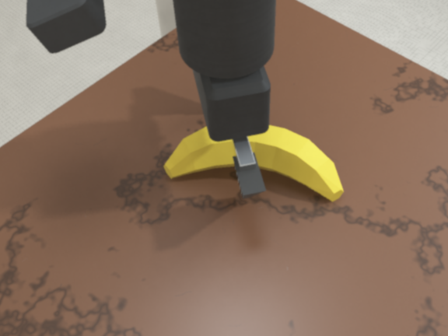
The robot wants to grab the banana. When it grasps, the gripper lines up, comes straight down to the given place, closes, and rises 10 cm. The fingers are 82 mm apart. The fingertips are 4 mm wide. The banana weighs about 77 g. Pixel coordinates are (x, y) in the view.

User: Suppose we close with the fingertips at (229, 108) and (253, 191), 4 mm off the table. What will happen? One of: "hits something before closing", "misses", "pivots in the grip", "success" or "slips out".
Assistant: success
